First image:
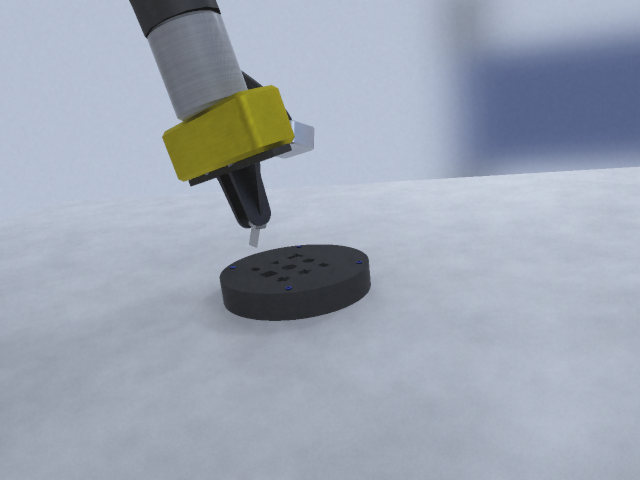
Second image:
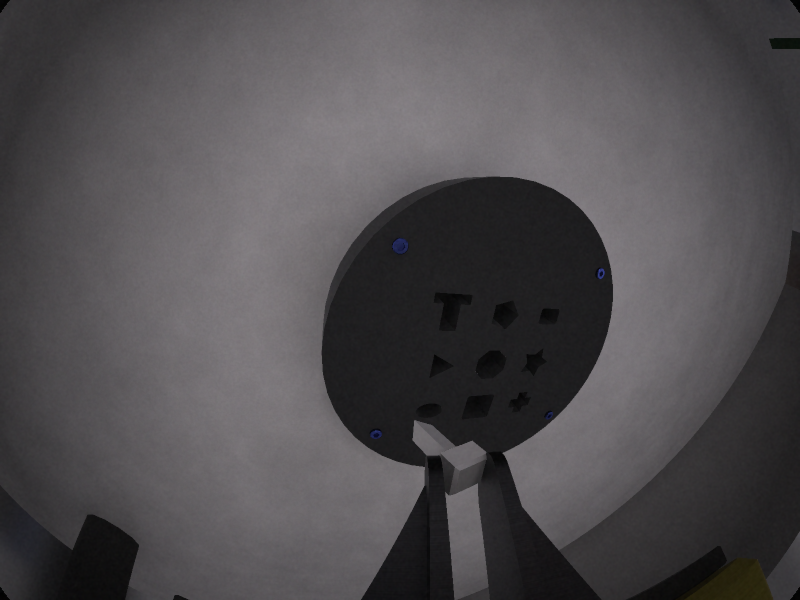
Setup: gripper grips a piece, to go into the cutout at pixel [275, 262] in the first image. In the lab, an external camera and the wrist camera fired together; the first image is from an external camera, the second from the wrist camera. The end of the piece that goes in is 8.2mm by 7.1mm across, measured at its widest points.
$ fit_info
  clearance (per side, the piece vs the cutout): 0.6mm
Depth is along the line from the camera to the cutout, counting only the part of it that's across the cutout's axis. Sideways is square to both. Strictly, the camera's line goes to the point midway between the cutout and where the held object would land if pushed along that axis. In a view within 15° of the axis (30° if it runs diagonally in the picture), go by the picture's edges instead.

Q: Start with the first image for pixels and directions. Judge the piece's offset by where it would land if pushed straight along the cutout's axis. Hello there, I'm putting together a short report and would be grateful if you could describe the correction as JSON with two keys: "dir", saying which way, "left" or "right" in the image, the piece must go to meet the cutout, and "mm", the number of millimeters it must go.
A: {"dir": "right", "mm": 16.2}
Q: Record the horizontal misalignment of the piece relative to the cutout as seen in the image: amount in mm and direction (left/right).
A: 16.2 mm left
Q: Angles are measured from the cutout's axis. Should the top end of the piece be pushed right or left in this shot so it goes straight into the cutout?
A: Left.
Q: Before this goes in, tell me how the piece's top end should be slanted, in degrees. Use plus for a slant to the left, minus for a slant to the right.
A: +15.5°
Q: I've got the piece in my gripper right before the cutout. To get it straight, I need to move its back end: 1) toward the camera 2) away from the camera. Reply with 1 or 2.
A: 2
